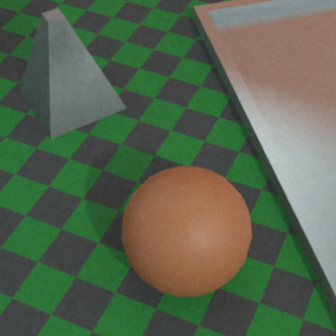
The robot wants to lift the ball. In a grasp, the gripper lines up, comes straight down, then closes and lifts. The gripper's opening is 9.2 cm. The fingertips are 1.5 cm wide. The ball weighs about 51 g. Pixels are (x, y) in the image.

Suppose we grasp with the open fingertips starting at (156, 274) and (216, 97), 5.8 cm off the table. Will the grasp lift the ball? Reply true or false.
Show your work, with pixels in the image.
Way in: clear.
Between the pads: nothing. They close 0.3 cm short of it.
Answer: false
